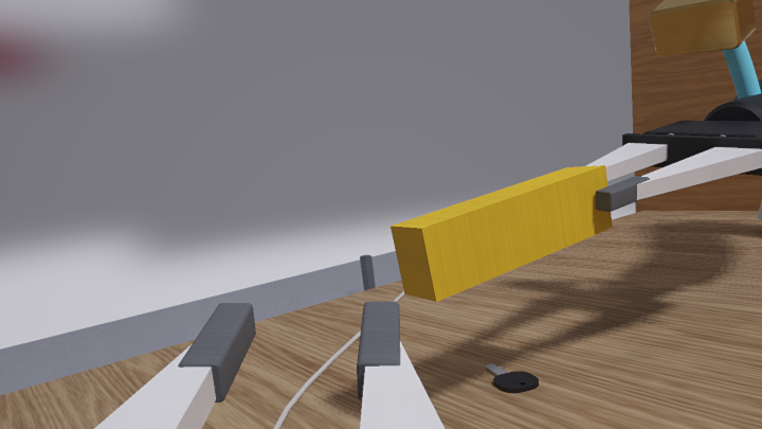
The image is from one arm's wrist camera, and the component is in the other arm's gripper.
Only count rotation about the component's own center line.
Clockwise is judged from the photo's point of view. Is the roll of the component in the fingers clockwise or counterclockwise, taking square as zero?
Counterclockwise
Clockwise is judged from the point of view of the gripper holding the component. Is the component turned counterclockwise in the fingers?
No
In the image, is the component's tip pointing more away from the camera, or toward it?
Toward
